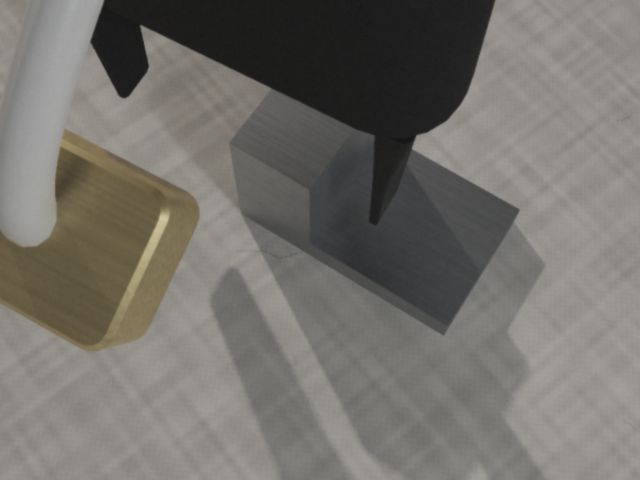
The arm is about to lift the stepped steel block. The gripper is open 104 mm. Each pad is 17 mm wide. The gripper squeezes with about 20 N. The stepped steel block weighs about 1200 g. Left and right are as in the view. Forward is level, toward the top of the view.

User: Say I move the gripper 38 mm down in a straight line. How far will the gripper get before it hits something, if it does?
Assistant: About 30 mm
